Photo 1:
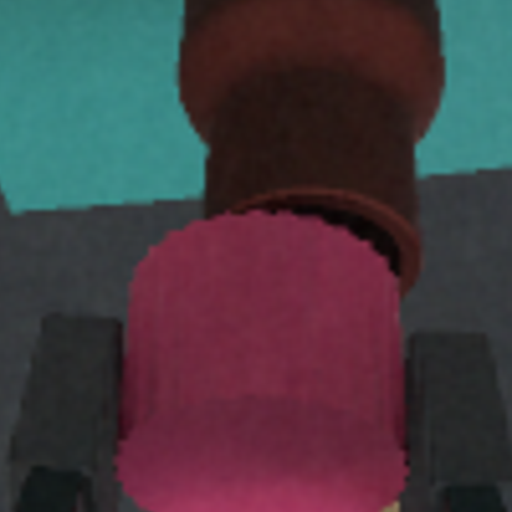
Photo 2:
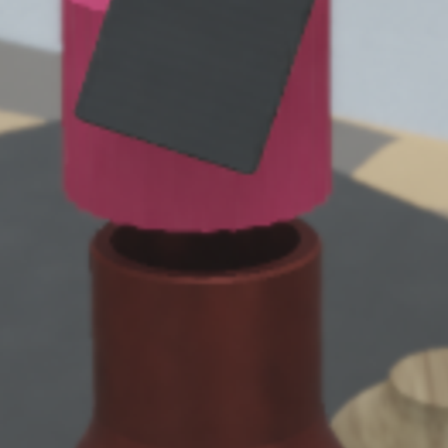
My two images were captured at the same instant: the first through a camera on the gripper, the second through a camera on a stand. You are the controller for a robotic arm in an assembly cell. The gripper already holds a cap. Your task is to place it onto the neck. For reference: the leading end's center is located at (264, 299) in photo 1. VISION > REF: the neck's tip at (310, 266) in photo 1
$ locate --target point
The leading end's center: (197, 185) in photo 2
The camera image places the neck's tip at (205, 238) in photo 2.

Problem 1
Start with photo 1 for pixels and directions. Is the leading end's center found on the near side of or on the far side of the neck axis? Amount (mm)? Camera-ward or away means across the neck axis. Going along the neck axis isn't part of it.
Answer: 0.8 mm to the far side
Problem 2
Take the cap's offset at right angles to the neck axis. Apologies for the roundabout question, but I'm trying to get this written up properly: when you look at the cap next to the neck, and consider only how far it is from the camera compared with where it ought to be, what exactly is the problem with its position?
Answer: It's too far from the camera
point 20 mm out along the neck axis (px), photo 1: (311, 407)
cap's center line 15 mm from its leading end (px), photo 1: (262, 406)
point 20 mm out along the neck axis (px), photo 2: (202, 68)
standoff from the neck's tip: 4.4 mm
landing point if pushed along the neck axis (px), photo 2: (198, 222)
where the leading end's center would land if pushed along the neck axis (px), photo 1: (265, 269)
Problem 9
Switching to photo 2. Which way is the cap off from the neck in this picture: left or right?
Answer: left
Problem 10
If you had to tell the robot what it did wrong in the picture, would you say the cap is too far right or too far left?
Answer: I'd say it's too far left.
